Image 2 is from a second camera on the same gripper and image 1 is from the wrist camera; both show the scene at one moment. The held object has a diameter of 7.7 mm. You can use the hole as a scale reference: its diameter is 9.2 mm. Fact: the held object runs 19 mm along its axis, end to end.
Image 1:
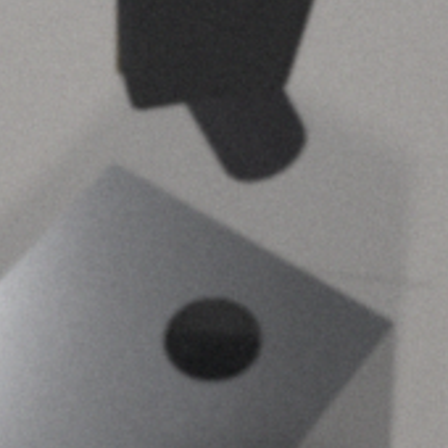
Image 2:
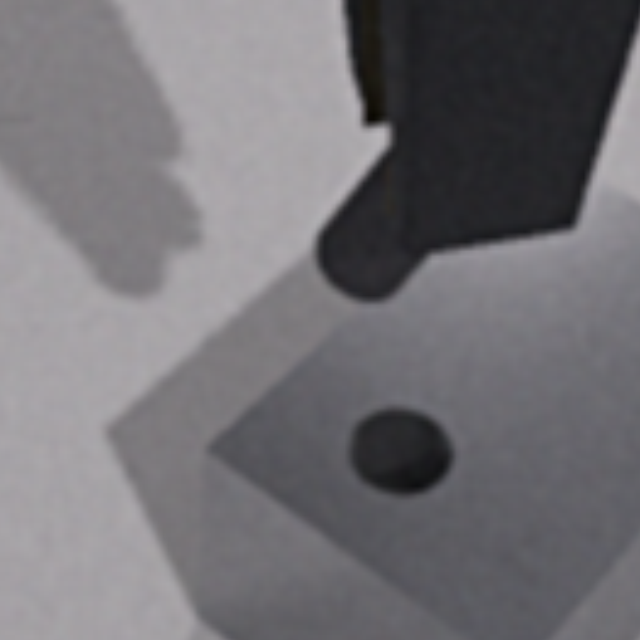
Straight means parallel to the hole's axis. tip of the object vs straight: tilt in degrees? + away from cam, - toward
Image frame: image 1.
-9°
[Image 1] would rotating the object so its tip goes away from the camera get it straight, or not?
yes
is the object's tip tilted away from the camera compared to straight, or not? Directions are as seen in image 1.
no
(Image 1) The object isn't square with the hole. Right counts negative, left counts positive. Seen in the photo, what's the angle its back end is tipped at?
20°
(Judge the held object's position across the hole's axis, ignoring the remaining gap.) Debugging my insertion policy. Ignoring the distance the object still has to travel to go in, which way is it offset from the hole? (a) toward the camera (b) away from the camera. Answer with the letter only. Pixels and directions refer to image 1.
b
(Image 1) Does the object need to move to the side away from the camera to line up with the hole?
No
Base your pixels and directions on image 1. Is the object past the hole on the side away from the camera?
Yes
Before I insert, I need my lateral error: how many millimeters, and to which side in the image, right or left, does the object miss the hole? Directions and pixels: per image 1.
5.6 mm, right
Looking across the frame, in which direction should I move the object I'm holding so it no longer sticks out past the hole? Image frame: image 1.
To the left.
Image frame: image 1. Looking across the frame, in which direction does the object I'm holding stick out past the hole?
To the right.
